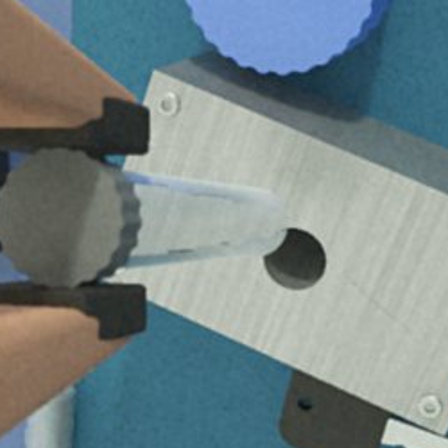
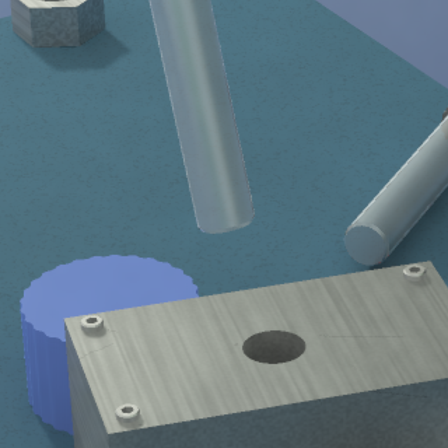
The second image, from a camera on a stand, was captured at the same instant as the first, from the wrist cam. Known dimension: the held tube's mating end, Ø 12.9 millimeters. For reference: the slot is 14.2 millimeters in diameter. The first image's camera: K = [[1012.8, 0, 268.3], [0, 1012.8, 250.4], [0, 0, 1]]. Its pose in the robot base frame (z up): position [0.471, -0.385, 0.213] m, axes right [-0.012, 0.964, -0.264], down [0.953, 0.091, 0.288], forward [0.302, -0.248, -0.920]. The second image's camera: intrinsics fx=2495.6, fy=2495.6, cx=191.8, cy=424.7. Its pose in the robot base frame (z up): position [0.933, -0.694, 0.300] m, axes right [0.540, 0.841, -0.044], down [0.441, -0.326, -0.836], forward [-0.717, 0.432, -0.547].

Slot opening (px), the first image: [294, 259]
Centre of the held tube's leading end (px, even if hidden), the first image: [256, 222]
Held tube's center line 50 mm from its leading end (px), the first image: [155, 220]
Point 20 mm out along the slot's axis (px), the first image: [270, 289]
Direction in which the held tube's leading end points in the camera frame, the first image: [0.27, -0.02, 0.96]
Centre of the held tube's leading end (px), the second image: [227, 224]
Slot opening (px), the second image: [274, 346]
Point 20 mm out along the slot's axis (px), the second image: [271, 268]
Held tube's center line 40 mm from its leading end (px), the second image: [190, 48]
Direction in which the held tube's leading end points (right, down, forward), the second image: [0.20, 0.92, 0.34]
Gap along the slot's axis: 24.8 mm
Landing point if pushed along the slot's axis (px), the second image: [231, 321]
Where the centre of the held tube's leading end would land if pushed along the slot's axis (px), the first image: [288, 191]
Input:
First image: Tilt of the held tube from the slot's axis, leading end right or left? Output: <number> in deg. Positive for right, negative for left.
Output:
1
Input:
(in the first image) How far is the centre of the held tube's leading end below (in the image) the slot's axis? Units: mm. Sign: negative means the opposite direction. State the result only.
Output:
-14.9
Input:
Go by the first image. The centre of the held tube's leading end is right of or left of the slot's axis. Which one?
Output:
Left
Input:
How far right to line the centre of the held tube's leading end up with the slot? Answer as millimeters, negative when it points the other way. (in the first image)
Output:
1.4
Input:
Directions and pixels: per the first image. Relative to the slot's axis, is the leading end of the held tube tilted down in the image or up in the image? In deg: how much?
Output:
Down, 16°
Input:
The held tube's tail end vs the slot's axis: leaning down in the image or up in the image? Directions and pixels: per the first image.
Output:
Up
